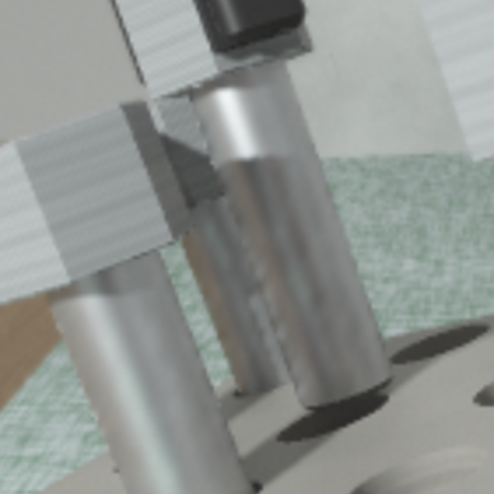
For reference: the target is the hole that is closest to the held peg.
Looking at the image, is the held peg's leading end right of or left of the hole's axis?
Right
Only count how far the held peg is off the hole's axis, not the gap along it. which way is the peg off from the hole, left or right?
right
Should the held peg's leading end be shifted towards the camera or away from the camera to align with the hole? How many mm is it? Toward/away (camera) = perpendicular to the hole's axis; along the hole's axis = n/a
Can't tell exactly from this view: somewhere between 16 mm towards and 4 mm towards. I'd look again from closer, or from another side.
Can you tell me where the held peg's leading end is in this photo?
[350, 396]
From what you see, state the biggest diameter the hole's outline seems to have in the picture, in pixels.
120 px
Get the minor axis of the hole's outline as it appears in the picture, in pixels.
25 px
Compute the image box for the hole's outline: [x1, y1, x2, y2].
[276, 393, 389, 442]
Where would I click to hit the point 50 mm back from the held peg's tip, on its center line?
[256, 132]
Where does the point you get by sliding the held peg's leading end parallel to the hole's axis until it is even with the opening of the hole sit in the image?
[351, 398]
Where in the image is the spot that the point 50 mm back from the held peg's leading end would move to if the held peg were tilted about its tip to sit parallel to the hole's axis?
[252, 134]
